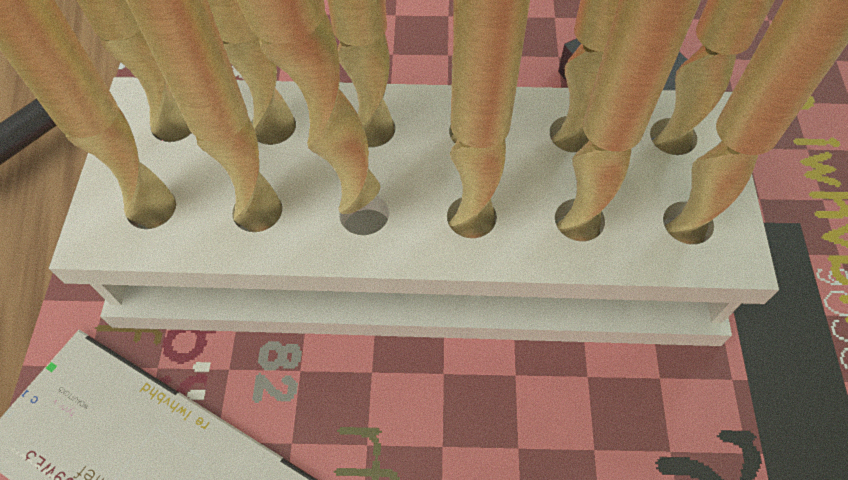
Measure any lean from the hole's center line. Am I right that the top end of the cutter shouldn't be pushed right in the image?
No

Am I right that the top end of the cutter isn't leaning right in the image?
Yes

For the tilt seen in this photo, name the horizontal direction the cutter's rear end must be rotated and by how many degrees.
Right, 6°

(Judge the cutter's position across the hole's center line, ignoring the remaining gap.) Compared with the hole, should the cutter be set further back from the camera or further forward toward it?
Further forward

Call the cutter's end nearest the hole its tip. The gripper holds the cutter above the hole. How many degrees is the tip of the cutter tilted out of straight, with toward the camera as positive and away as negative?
-6°
